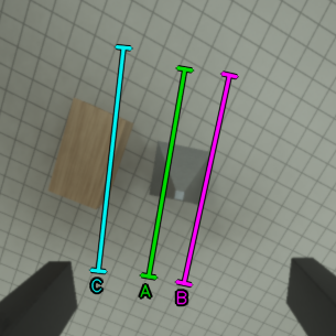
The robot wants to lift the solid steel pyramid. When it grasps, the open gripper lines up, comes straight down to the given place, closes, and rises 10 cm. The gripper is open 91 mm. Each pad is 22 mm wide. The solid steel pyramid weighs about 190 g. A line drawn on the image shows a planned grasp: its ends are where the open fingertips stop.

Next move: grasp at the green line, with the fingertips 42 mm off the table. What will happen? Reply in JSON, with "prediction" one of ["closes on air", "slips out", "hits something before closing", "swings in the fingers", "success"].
{"prediction": "success"}
